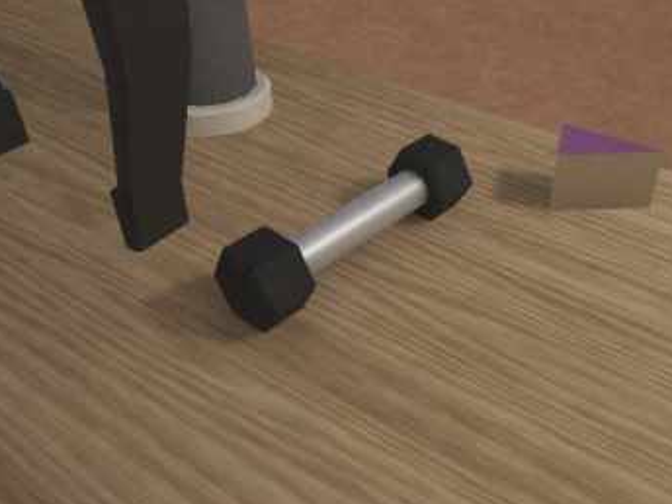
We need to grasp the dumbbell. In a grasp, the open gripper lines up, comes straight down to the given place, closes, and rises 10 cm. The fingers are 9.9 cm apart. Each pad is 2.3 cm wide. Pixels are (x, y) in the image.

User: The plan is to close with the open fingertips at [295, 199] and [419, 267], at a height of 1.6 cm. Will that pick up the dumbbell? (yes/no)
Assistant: yes
